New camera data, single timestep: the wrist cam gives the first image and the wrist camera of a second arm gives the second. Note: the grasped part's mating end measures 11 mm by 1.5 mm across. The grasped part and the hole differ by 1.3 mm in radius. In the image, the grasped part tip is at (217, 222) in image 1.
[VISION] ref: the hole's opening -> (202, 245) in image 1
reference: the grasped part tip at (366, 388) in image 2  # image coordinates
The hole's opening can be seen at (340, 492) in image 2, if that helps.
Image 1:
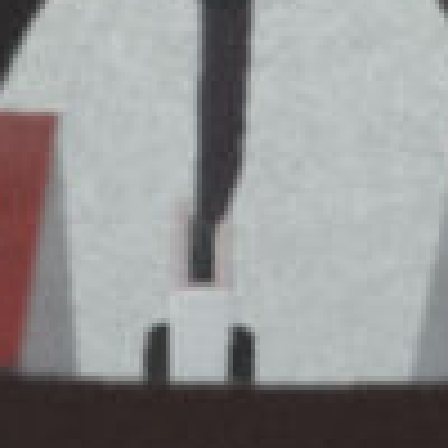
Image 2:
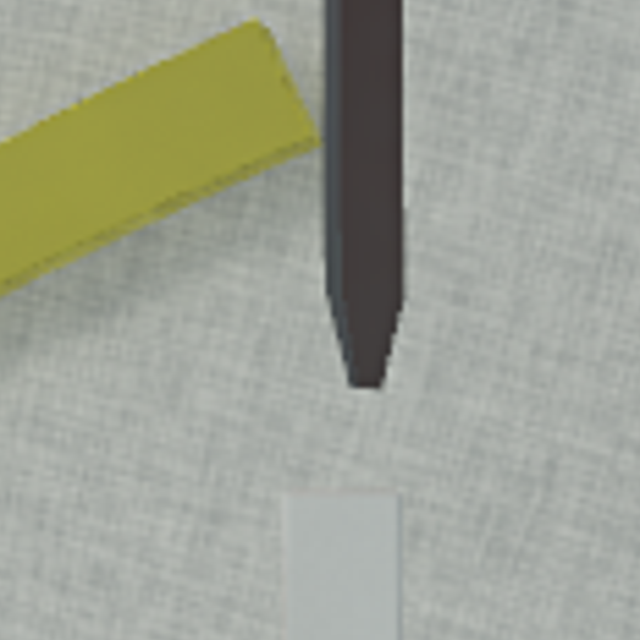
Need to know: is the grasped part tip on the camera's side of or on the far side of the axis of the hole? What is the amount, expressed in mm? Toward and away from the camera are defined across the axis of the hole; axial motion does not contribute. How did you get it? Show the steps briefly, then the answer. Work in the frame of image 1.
Image 1: tip at (217, 222), hole at (202, 245)
Image 2: tip at (366, 388), hole at (340, 492)
Let g be the gap along the axis, d the offset away from image 1's camera, and s the offset to the right in image 1
s ≈ 2.1 mm
In image 1 it looks 3.6 mm out along the axis: 0.62 g + 0.79 d - 0.01 s = 3.6
In image 2 it looks 8.6 mm out along the axis: 1.0 g - 0.02 d = 8.6
Solving: g = 8.6 mm, d = -2.1 mm
=> camera's side, 2.1 mm
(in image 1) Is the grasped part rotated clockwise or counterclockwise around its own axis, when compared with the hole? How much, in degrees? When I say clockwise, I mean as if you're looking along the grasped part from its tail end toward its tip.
clockwise, 31°
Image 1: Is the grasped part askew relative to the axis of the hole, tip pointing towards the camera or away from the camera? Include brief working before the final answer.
Tip at (217, 222)
30 mm back along its center line: (224, 86)
If it were straight, that would be at (223, 80)
The difference has a component of 6.2 px towards the camera
At about 5.26 px/mm, that's 6.2 / 5.26 = 1.2 mm
Its tail end leans asin(1.2 / 30) = 2° that way, so its tip points away from the camera
=> away
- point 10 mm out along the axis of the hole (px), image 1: (203, 204)
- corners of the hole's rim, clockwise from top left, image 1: (190, 212), (216, 212), (215, 280), (188, 279)
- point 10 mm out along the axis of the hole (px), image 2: (339, 374)
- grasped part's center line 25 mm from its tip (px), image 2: (364, 94)
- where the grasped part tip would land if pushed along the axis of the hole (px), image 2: (366, 491)
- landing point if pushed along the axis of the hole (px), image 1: (216, 256)
